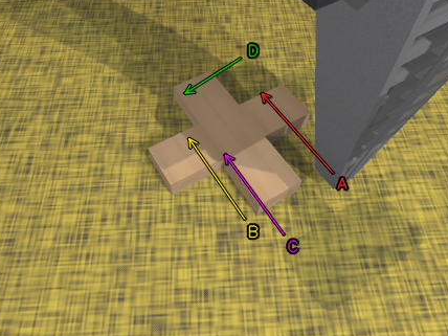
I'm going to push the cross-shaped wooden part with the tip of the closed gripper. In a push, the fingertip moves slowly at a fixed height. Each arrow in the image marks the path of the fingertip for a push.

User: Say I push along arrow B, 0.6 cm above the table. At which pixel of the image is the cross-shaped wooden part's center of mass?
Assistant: (231, 135)

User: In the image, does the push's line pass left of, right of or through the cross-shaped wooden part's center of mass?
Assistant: Left of it

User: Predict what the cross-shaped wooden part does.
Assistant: It slides, and turns clockwise by about 25° (seen from above).
